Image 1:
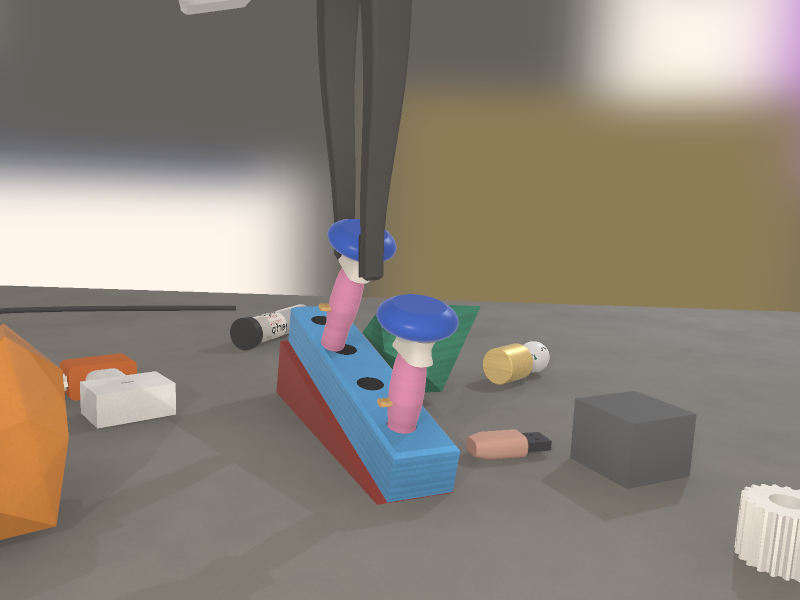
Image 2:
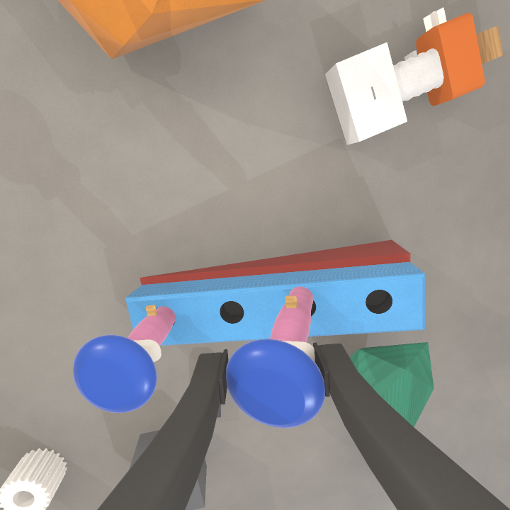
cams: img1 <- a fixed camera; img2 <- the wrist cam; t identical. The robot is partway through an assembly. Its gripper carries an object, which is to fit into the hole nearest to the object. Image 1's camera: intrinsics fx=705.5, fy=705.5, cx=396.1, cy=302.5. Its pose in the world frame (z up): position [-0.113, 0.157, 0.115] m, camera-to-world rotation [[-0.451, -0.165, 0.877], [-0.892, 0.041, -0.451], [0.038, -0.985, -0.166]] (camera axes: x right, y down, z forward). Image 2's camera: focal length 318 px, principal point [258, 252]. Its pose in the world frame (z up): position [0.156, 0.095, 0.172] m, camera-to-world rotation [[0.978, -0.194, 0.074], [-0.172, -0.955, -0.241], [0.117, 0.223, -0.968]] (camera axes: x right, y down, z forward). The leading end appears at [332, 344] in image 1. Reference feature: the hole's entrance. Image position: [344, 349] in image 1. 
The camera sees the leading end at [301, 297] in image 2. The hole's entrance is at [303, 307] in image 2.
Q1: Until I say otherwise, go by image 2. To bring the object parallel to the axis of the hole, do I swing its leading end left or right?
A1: left
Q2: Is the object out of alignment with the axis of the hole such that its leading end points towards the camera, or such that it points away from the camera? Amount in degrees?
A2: 5° towards
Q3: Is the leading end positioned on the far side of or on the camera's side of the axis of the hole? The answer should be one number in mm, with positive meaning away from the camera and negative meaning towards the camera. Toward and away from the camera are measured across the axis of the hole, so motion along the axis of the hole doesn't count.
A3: -6
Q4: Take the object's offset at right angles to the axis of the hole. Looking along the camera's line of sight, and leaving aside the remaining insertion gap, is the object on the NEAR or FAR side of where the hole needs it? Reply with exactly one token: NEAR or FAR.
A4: NEAR
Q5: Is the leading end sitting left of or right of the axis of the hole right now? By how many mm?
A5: 1 mm left
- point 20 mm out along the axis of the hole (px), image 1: [348, 309]
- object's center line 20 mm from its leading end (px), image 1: [342, 308]
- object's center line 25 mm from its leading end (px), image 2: [291, 328]
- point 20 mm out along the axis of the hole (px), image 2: [305, 328]
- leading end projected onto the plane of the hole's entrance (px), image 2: [301, 294]
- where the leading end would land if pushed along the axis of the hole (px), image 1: [331, 350]
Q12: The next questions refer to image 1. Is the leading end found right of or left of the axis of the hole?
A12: left
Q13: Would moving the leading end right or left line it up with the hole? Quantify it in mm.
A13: 6 mm right
